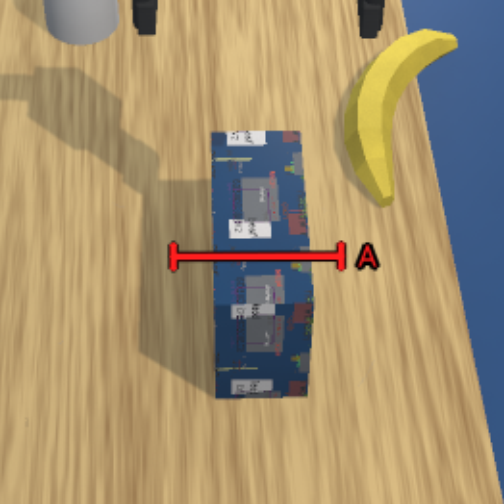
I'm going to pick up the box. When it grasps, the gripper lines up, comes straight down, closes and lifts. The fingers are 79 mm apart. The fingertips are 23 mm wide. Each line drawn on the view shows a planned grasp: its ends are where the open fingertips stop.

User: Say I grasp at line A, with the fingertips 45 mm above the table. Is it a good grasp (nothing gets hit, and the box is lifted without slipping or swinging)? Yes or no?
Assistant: Yes
